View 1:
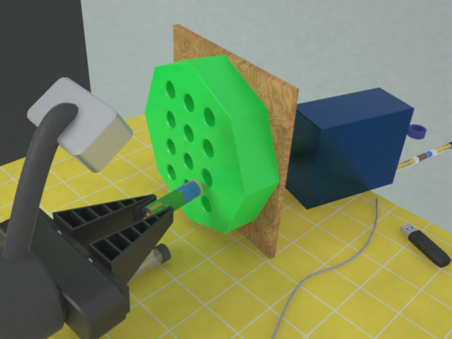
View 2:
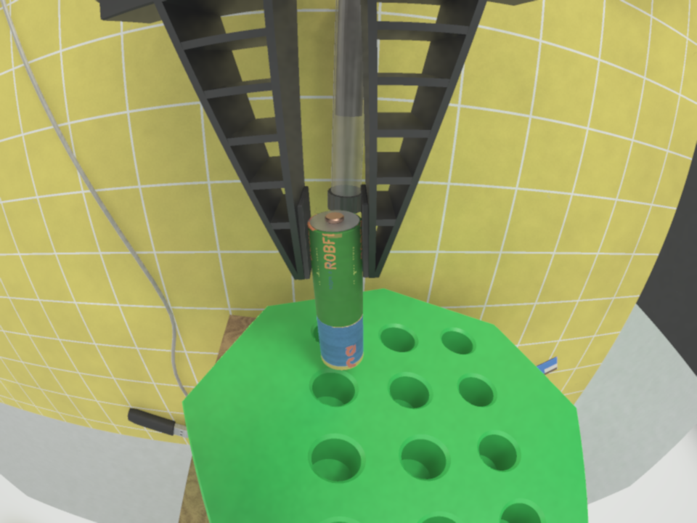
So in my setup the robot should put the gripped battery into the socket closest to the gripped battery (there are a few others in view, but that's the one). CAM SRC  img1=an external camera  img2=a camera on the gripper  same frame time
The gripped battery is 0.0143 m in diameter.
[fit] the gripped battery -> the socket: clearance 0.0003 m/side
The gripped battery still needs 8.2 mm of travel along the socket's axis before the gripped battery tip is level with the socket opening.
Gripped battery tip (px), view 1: (196, 187)
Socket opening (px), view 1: (206, 177)
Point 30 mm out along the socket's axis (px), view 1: (174, 189)
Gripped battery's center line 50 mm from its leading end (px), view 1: (149, 215)
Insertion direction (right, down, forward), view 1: [0.80, -0.31, 0.52]
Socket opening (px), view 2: (334, 386)
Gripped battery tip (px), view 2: (342, 354)
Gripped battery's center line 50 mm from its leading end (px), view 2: (334, 220)
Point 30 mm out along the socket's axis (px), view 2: (348, 322)
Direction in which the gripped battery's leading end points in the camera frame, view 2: [0.03, 0.85, 0.53]
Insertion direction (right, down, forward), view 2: [-0.17, 0.84, 0.52]
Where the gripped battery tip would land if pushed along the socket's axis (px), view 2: (338, 370)
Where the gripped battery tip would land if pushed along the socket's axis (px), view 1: (204, 184)
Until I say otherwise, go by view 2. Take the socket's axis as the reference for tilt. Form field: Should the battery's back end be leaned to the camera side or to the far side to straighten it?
The back end should be leaned 2° to the far side.
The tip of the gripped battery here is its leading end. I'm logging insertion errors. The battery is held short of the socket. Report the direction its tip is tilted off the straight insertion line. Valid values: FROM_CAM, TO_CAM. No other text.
FROM_CAM
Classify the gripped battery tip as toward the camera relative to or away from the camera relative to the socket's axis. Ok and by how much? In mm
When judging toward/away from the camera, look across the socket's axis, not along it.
Away, 7.8 mm
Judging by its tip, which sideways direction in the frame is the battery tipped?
Right
